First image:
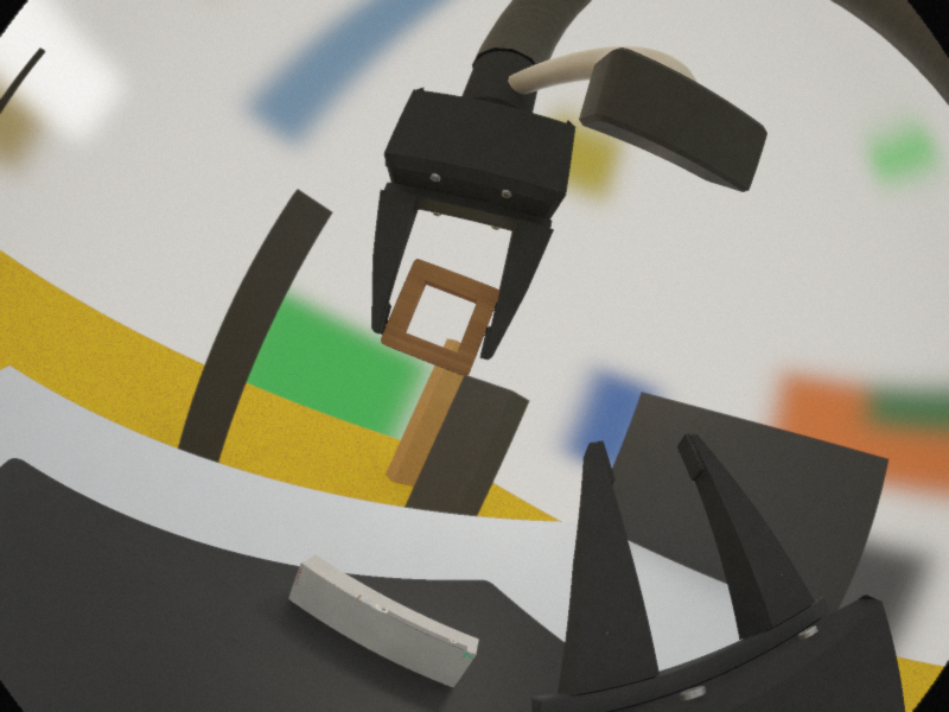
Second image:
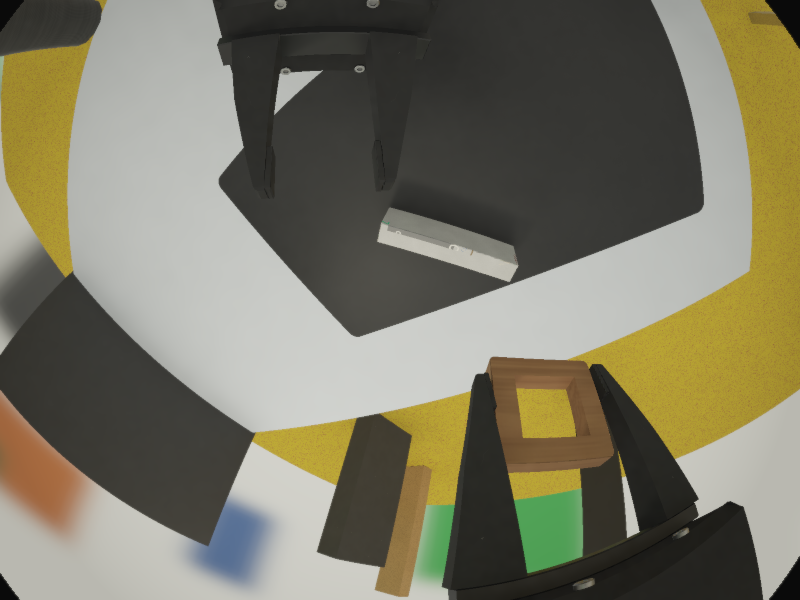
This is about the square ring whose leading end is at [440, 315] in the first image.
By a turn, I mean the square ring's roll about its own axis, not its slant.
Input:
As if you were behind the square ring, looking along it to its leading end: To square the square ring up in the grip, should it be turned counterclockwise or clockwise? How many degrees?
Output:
Clockwise, 7.7 deg
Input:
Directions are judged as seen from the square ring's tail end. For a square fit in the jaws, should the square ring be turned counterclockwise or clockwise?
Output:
Clockwise
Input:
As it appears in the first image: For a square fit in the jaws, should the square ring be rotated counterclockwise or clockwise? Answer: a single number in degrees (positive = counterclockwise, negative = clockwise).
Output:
7.7
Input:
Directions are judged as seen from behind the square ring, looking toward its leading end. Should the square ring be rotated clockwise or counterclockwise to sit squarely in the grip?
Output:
Clockwise
